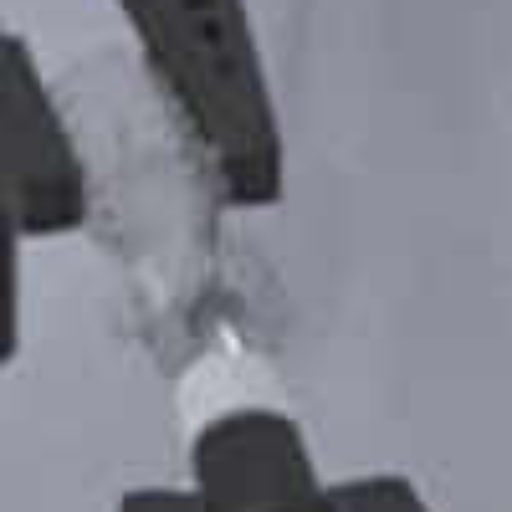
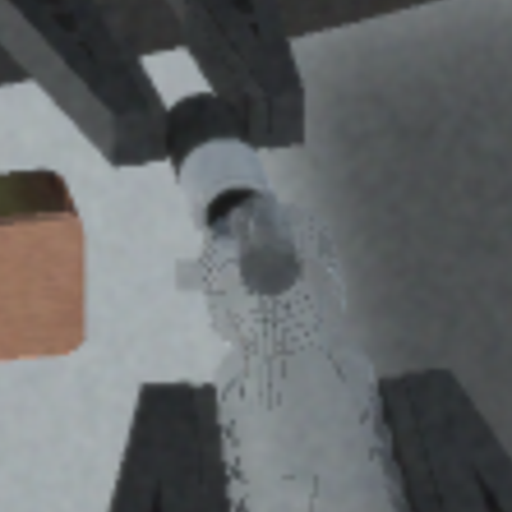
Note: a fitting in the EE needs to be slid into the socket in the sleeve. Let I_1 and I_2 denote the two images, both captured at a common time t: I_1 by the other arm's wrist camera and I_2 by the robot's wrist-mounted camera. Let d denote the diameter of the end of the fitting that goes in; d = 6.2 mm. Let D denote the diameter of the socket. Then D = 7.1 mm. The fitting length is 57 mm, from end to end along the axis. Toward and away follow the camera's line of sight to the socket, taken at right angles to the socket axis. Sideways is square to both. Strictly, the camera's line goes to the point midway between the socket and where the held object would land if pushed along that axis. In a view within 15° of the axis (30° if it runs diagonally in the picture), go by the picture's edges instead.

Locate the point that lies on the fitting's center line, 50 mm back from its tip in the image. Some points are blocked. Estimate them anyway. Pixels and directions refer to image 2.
(315, 505)

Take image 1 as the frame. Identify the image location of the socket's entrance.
(226, 390)

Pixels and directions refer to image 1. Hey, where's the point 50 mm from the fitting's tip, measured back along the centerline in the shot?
(120, 131)

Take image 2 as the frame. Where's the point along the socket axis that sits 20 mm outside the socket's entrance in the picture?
(275, 303)

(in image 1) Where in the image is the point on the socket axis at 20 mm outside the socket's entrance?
(191, 282)

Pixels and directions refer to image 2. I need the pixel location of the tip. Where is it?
(259, 217)

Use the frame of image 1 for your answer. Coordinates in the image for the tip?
(248, 379)

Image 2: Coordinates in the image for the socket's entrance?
(236, 213)

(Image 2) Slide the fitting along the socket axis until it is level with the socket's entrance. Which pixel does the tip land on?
(256, 211)

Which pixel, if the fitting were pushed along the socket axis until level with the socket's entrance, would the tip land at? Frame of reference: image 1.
(251, 387)

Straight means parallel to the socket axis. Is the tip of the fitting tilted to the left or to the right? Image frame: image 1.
The tip is tilted to the right.

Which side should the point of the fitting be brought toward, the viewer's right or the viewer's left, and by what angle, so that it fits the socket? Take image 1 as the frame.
The viewer's left, 5°

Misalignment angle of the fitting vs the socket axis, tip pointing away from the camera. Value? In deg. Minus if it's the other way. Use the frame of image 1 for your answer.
4

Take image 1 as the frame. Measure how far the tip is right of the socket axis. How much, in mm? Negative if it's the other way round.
2.2

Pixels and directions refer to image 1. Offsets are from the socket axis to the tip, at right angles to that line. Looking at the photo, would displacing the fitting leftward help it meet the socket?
Yes

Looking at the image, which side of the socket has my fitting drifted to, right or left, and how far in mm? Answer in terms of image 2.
Right, 2.1 mm

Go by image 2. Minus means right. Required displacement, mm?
2.1 mm
